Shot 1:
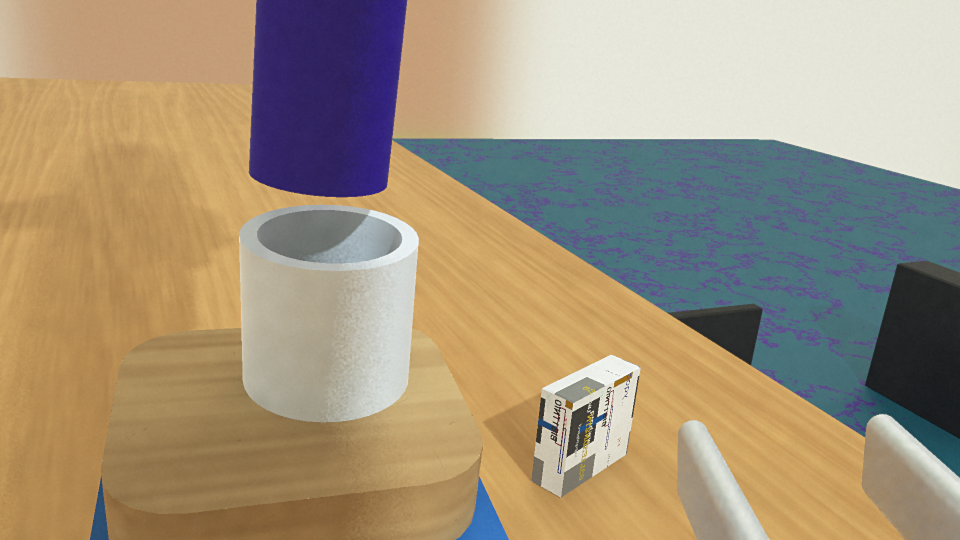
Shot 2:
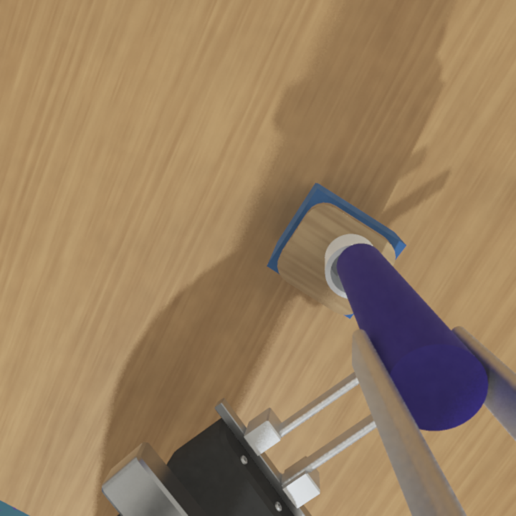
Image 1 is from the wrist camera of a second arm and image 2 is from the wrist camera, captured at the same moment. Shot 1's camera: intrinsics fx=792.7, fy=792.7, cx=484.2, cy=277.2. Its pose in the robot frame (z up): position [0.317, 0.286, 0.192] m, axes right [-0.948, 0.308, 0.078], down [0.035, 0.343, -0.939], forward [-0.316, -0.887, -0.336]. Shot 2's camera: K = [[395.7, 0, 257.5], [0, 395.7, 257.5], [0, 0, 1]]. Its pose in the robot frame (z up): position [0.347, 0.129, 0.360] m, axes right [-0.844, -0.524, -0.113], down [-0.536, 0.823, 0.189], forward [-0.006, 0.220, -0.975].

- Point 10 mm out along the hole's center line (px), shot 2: [355, 278]
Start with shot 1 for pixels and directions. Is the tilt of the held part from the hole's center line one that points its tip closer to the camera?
Yes
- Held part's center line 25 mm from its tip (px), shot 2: [369, 281]
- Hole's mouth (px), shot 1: [330, 234]
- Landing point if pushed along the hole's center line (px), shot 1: [318, 221]
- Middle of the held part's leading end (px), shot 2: [360, 266]
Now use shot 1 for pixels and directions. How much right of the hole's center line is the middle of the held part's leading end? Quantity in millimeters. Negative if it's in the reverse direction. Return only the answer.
-2.2
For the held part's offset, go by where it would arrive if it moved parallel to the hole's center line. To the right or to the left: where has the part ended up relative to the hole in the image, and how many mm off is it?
To the left, 2.2 mm
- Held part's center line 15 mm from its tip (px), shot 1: [326, 90]
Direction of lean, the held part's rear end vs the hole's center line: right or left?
Right
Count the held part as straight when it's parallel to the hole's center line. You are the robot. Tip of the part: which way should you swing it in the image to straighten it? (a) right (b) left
a
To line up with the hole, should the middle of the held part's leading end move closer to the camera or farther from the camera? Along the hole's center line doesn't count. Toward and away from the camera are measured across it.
Closer
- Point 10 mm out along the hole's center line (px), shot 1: [332, 179]
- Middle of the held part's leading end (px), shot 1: [319, 177]
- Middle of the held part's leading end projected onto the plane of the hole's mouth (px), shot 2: [358, 261]
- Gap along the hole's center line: 8.3 mm
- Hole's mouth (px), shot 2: [353, 272]
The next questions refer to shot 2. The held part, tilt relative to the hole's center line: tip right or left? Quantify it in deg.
4° left
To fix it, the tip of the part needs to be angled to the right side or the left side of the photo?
It needs to be angled to the right side.
